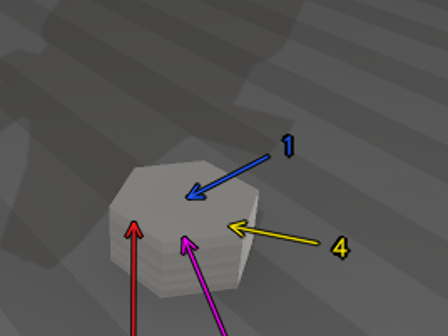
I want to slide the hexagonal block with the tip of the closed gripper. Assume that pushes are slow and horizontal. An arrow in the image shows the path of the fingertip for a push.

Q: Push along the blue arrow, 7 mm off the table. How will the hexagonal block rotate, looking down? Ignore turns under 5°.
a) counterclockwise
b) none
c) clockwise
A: a
